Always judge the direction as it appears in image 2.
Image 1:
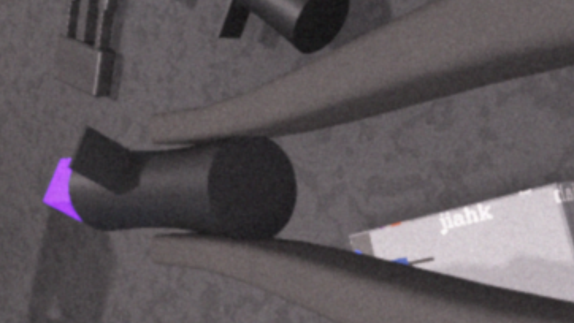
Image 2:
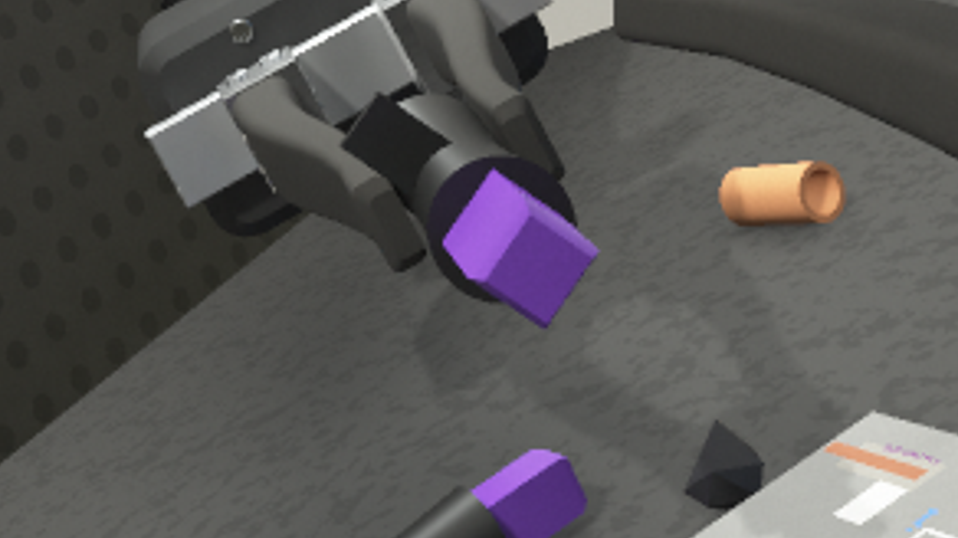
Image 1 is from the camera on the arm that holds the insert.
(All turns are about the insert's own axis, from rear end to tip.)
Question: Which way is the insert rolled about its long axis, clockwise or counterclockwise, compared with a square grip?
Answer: counterclockwise

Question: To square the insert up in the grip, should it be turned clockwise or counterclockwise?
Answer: clockwise
